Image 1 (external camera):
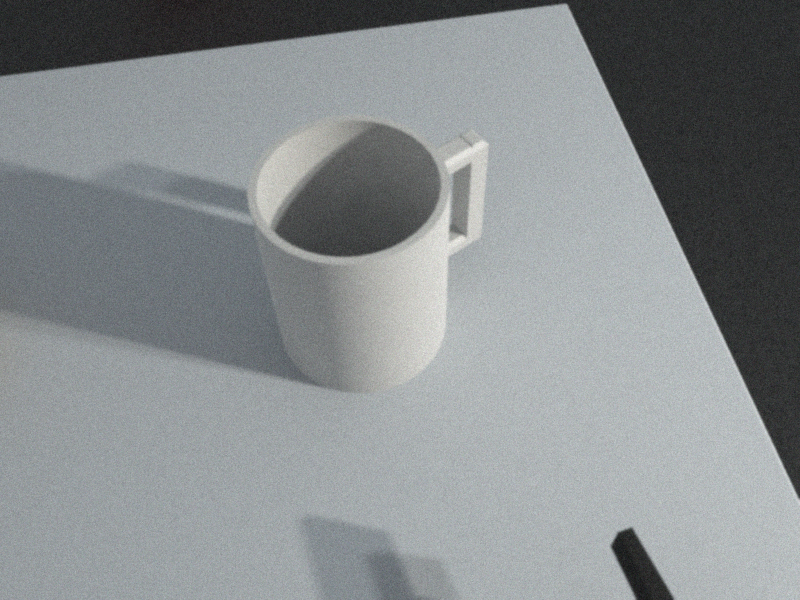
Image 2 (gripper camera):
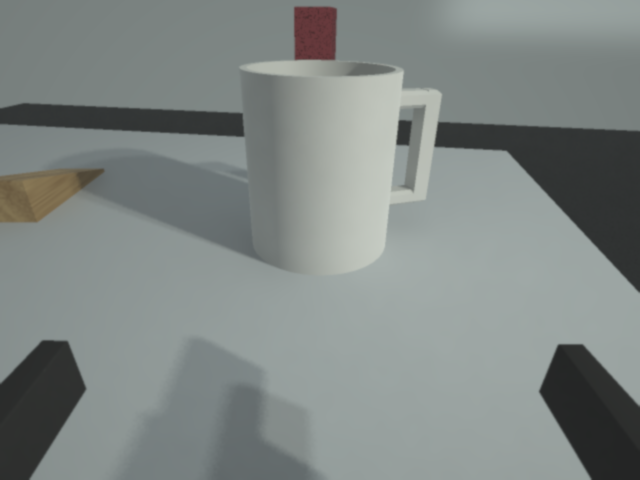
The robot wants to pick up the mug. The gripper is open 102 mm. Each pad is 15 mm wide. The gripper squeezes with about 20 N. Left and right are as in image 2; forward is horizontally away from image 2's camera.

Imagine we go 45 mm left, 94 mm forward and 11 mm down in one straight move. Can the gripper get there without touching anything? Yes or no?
Yes
